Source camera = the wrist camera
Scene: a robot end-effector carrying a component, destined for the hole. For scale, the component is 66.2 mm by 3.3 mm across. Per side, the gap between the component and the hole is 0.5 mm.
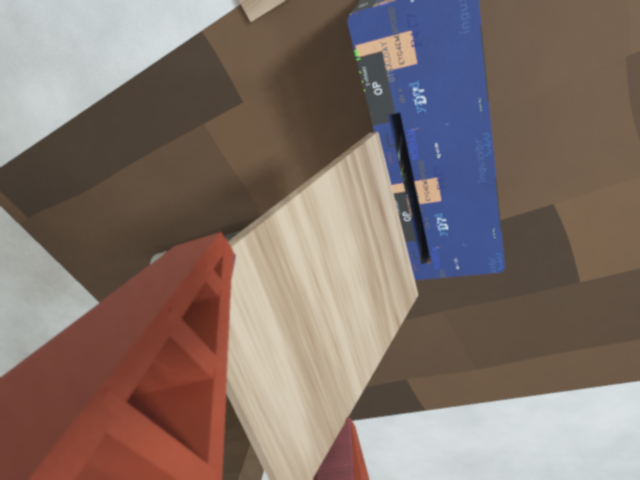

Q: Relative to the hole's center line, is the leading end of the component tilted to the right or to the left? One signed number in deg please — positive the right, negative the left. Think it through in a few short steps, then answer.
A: Leading end at (395, 219)
50 mm back along its center line: (332, 297)
If it were straight, that would be at (383, 318)
The difference has a component of 52.6 px to the left
At about 3.52 px/mm, that's 52.6 / 3.52 = 14.9 mm
Its back end leans asin(14.9 / 50) = 17° that way, so its leading end points to the right
Final answer: 17
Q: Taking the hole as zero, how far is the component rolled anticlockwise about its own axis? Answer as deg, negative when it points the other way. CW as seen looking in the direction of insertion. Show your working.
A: Across its leading end, its midline runs from (373, 132) to (414, 294)
Matched to the hole, that would run from (379, 131) to (409, 294)
So it's rolled about 3° anticlockwise
Final answer: 3
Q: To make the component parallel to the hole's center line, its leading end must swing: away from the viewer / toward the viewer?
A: Toward
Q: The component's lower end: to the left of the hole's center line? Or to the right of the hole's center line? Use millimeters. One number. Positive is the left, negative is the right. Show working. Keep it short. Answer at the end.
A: Leading end at (395, 219), hole at (411, 196)
Gap along the axis ≈ 13.2 mm
Pushed straight in, it lands at (398, 200)
Its miss has a component of 13.2 px to the left
Scale that way ≈ 2.63 px/mm
Offset = 13.2 / 2.63 = 5.0 mm
Final answer: 5.0
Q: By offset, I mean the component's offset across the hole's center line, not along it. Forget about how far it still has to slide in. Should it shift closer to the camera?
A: Yes
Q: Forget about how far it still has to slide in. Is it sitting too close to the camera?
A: No
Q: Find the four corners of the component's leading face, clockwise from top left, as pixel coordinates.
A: (369, 133), (378, 131), (418, 294), (410, 294)
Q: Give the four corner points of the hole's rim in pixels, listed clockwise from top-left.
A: (387, 114), (400, 112), (431, 263), (421, 264)
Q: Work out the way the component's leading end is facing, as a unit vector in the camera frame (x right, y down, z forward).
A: [0.48, -0.48, 0.73]
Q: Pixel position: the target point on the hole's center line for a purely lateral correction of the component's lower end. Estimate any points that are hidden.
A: (410, 215)
